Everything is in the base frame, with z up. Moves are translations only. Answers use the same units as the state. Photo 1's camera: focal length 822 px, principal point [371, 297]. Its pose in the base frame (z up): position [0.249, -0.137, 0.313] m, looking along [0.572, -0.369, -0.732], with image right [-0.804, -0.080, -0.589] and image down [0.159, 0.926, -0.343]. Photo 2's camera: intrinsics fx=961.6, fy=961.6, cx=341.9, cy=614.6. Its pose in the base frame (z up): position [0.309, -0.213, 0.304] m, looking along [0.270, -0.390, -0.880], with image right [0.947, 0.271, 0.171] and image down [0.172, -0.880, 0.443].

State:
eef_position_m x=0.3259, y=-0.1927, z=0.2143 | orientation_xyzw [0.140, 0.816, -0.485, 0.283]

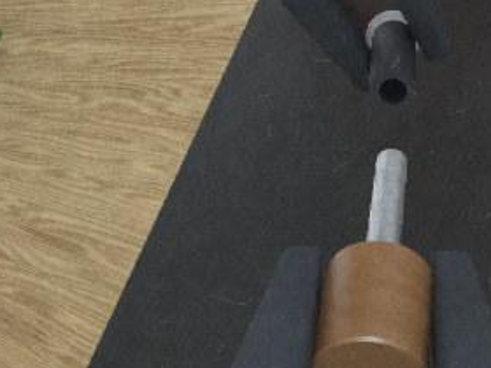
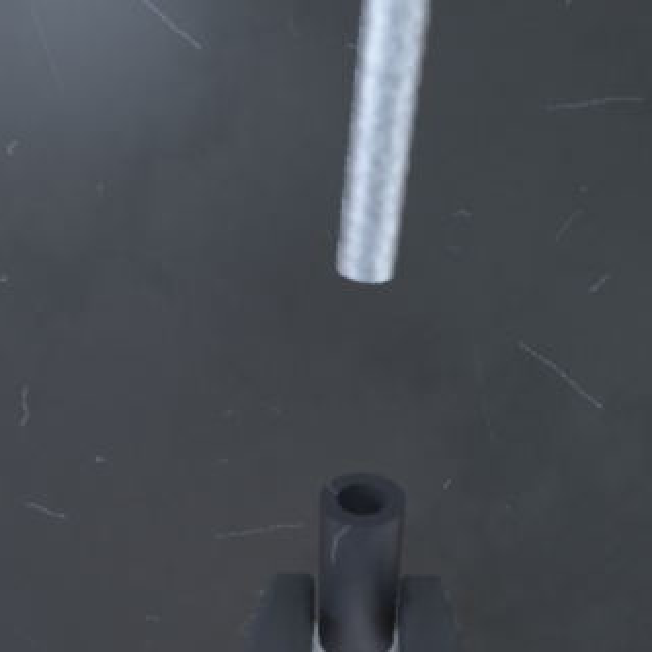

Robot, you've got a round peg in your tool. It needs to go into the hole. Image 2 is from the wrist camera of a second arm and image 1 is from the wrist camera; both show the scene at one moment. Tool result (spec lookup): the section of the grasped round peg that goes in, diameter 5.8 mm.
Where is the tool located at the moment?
x=0.3259, y=-0.1927, z=0.2143
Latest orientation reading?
[0.140, 0.816, -0.485, 0.283]
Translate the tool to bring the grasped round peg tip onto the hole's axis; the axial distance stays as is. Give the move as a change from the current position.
x=0.0008, y=0.0007, z=-0.0012
